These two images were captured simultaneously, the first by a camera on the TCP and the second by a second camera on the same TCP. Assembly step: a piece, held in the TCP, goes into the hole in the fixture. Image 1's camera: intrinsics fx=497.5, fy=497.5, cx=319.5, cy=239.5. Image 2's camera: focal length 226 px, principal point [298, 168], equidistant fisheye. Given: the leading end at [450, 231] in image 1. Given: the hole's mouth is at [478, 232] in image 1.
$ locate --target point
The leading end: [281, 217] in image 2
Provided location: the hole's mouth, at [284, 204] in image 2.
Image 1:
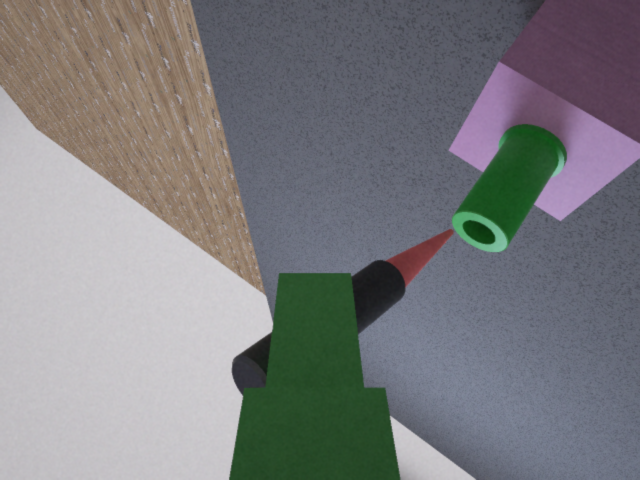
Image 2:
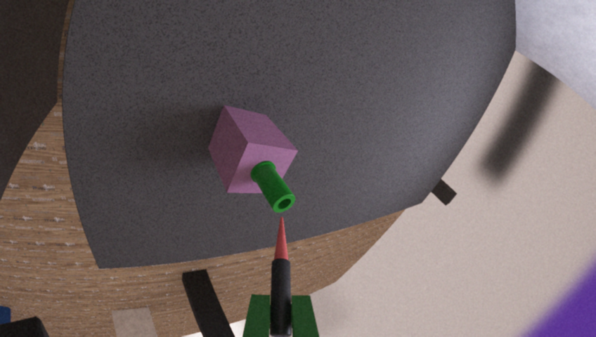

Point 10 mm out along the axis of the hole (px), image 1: [465, 252]
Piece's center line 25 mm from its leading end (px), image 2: [281, 243]
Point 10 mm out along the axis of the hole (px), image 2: [290, 212]
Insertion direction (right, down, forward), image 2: [-0.51, -0.62, 0.60]
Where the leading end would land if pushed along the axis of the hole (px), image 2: [277, 211]
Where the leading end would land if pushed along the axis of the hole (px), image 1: [461, 215]

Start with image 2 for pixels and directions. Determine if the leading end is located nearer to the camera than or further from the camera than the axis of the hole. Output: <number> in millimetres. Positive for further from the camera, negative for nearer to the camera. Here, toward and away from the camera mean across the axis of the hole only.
+3

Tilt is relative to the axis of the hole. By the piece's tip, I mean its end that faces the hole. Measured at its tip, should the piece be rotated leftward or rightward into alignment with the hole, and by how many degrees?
Leftward, 26°

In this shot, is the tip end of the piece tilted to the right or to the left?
It's tilted to the right.

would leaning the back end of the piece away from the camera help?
yes
